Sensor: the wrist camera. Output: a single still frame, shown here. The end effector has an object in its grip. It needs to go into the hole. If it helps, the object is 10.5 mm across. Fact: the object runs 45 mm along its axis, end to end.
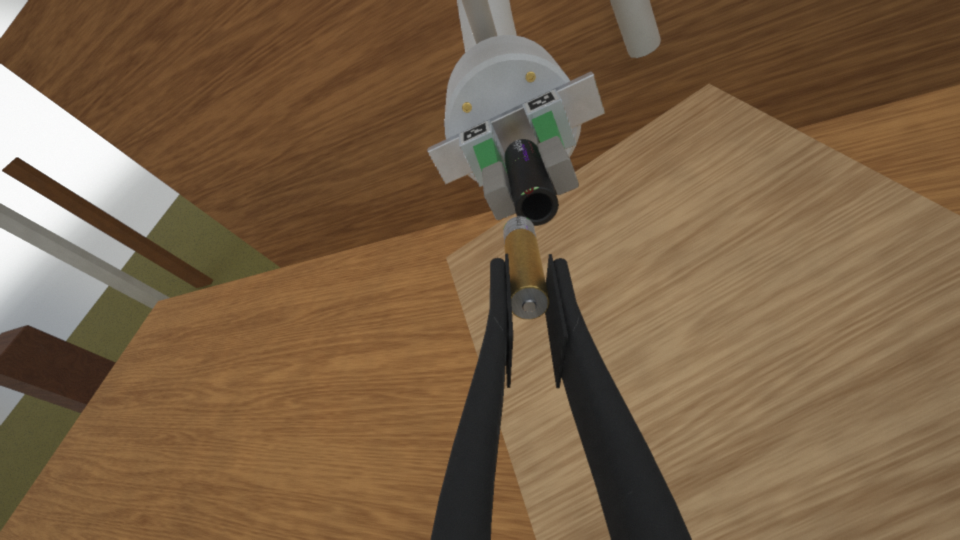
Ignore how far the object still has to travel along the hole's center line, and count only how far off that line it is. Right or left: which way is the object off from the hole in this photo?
It's off to the left.
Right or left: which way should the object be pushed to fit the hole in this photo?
It should be pushed to the right.
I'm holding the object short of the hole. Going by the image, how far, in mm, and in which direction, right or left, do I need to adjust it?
8.1 mm, right
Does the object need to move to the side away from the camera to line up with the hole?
Yes
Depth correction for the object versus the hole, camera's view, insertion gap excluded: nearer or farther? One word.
farther
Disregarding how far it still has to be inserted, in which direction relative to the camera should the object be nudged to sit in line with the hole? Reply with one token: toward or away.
away
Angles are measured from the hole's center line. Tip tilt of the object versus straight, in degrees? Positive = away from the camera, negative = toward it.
+6.6°
